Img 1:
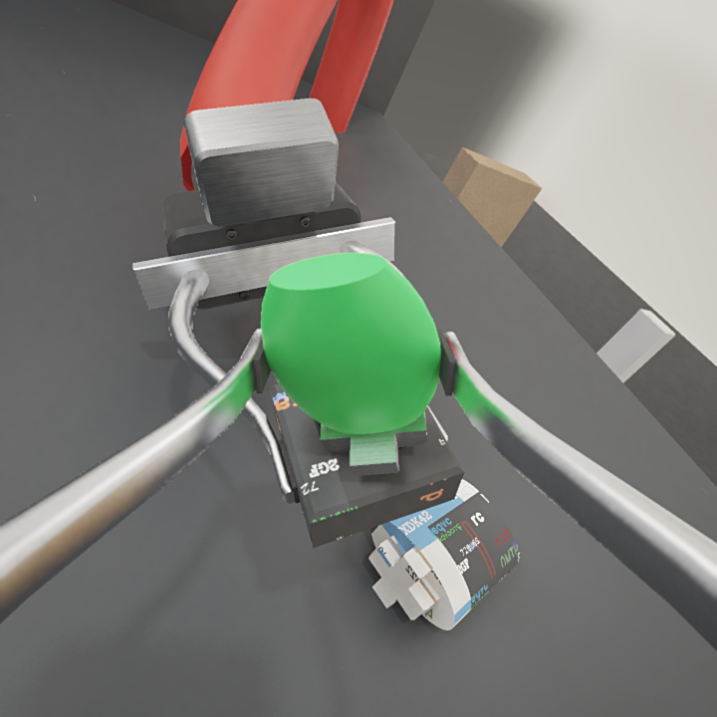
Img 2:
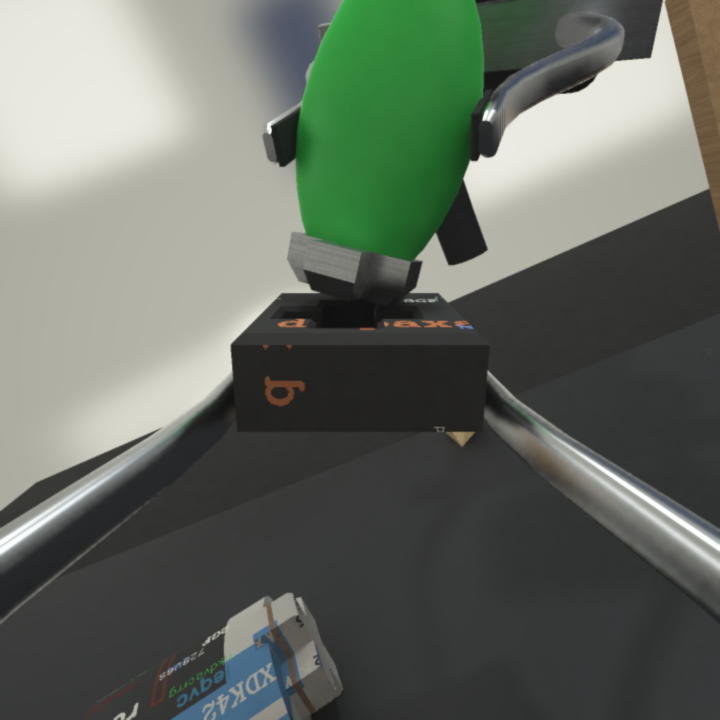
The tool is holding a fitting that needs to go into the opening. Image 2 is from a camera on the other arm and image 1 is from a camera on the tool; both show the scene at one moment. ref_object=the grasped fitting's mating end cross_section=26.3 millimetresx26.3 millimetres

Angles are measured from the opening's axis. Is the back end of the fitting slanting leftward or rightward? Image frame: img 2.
It slants rightward.

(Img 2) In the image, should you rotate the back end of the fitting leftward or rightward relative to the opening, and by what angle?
Leftward, 12°

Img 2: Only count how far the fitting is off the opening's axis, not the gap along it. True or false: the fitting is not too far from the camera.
False

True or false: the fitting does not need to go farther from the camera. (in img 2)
True

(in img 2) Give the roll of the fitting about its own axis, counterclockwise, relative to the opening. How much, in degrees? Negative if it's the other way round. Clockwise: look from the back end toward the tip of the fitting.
-20

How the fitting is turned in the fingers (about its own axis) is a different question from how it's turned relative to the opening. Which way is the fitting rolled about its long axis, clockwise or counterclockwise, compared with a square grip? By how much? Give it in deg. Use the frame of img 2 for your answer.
0°

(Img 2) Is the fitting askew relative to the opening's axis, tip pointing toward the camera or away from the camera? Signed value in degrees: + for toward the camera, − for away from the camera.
-1
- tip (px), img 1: (377, 434)
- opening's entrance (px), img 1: (364, 412)
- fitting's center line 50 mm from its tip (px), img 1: (337, 305)
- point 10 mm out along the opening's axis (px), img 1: (365, 390)
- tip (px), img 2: (348, 291)
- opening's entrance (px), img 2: (347, 312)
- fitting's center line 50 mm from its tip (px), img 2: (404, 32)
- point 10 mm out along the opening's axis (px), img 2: (347, 261)
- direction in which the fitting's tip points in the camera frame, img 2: [-0.22, 0.93, 0.29]
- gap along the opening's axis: 2.5 mm
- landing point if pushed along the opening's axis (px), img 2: (348, 303)
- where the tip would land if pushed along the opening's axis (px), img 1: (377, 440)

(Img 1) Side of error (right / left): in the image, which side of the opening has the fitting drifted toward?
Right

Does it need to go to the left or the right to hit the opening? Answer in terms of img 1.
left
